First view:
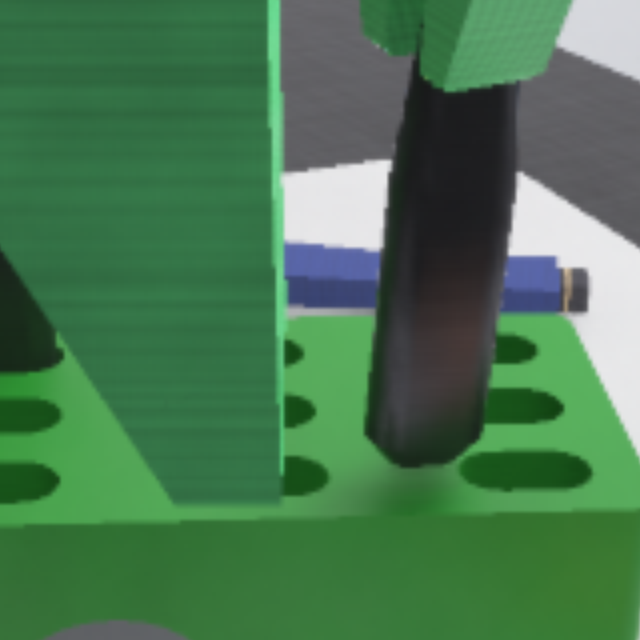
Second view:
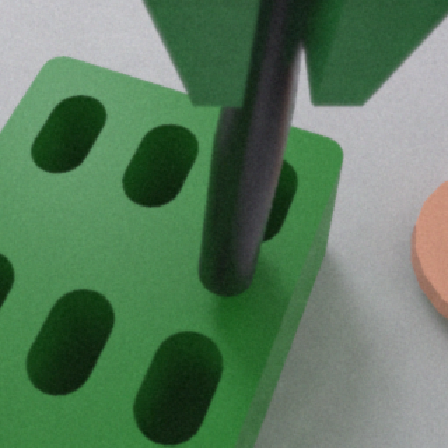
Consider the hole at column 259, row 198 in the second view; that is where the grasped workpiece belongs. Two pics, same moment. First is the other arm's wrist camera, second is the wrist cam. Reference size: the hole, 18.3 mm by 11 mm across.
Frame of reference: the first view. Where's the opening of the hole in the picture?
(525, 470)
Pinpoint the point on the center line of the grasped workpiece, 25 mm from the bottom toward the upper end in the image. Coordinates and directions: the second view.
(243, 183)
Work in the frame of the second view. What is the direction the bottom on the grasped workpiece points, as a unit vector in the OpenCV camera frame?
[0.00, 0.58, 0.82]
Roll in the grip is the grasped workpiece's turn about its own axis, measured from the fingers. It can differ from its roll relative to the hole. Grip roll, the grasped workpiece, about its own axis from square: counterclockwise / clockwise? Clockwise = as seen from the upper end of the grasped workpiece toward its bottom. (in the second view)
clockwise
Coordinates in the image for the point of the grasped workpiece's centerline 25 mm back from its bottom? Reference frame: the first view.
(440, 289)
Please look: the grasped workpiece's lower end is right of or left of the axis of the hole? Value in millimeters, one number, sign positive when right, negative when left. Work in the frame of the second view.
-5
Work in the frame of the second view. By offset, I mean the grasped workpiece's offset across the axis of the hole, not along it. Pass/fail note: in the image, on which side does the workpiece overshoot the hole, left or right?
Left
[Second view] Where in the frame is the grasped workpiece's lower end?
(228, 261)
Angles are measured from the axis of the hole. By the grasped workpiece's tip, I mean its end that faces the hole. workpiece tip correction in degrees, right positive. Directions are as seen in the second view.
5
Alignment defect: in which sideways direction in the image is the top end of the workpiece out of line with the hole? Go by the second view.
Right
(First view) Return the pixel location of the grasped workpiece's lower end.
(420, 455)
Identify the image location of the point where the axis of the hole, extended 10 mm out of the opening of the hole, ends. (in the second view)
(260, 167)
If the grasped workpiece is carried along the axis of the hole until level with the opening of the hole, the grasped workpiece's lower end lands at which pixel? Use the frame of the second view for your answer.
(229, 268)
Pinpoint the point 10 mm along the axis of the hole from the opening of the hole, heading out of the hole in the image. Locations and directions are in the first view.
(531, 403)
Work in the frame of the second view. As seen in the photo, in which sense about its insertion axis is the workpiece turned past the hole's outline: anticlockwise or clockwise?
anticlockwise
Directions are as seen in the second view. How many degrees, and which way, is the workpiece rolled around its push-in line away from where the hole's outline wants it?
8° counterclockwise.
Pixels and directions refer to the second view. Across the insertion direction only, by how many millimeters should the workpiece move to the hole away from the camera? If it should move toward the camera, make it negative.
+14 mm
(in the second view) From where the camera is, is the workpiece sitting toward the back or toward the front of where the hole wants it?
front
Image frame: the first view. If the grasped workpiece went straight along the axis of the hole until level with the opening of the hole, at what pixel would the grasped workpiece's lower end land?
(419, 472)
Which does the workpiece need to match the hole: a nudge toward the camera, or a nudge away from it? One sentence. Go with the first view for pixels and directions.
It needs a nudge away from the camera.
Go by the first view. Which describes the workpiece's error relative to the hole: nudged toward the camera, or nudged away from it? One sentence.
It's nudged toward the camera.
